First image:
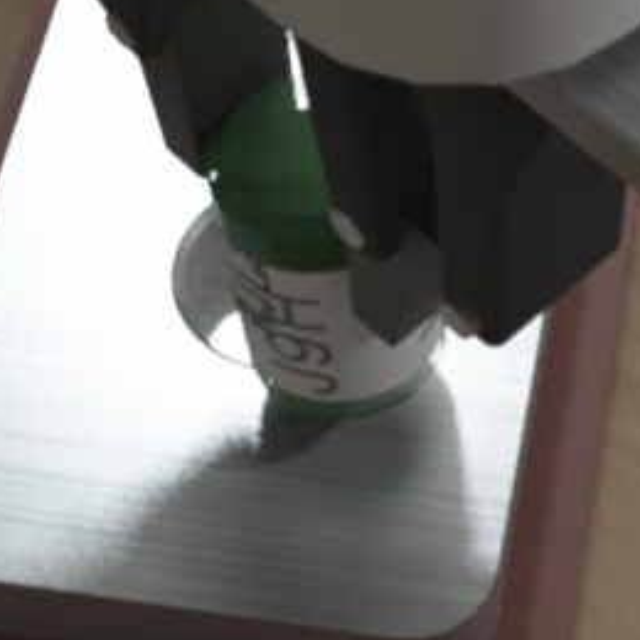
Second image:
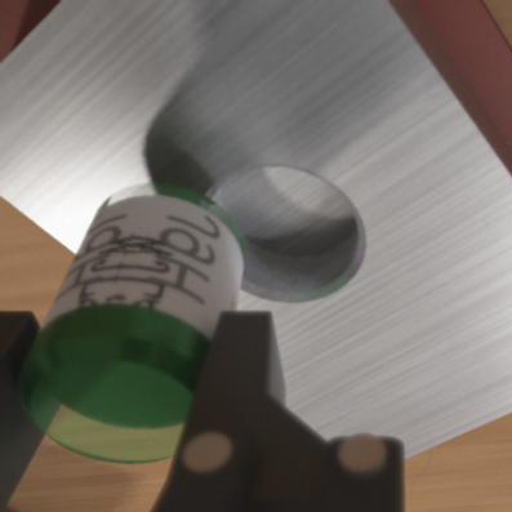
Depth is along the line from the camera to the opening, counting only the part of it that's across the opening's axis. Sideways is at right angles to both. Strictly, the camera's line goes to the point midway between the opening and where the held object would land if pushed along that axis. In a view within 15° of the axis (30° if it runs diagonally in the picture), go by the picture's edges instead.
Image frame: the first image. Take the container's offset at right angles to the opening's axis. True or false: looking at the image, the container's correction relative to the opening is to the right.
False
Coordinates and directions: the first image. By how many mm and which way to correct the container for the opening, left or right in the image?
6 mm left
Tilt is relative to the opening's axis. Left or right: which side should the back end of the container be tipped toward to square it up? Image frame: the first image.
Right
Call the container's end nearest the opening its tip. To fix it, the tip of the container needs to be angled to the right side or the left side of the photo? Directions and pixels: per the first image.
It needs to be angled to the left side.
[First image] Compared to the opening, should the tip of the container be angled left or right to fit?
Left.
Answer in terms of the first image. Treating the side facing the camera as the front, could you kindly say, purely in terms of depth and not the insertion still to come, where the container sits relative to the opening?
In front of it
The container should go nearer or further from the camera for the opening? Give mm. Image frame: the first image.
Further, 16 mm.
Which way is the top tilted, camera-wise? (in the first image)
Away from the camera.
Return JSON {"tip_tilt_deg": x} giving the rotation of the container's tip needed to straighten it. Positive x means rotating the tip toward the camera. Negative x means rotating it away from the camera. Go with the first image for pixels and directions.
{"tip_tilt_deg": -5.0}
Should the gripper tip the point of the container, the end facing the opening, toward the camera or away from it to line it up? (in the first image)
Away from it
